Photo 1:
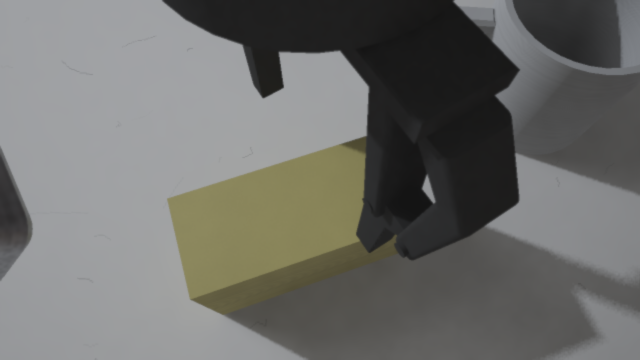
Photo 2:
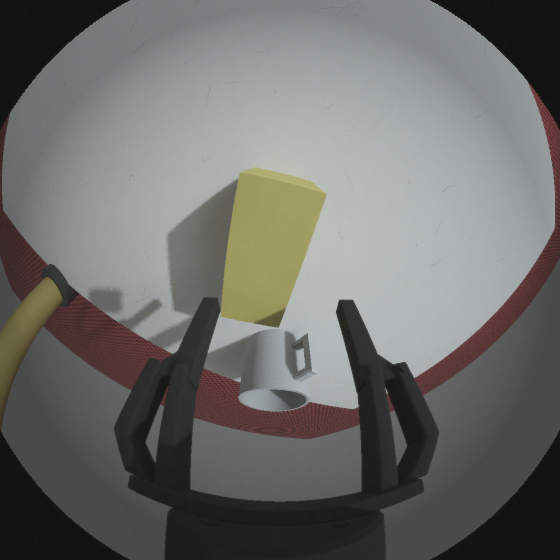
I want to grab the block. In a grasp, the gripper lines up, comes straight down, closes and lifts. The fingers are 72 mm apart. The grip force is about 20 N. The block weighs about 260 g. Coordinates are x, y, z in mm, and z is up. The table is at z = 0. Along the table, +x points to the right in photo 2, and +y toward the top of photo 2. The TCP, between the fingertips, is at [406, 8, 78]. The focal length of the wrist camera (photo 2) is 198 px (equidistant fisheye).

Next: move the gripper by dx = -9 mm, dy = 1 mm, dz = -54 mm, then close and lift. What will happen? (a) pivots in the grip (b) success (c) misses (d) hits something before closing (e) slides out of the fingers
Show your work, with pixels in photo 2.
Open fingertips: [225, 259] and [311, 260]
Their height above the table: 24 mm
Way in: clear.
The fingers overlap it by 39 mm from their tips.
Width at the pads: 47 mm
Once gripped, the pads press on it about 10° from head-on.
Weight: about 260 g
Center of mass: [265, 244], 17 mm horizontally from the middle of where it's gripped
The pads can hold that.
Answer: b

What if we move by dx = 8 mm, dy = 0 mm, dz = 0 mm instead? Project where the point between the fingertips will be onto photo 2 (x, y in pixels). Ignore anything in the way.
[291, 306]

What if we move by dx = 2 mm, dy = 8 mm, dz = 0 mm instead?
[282, 296]
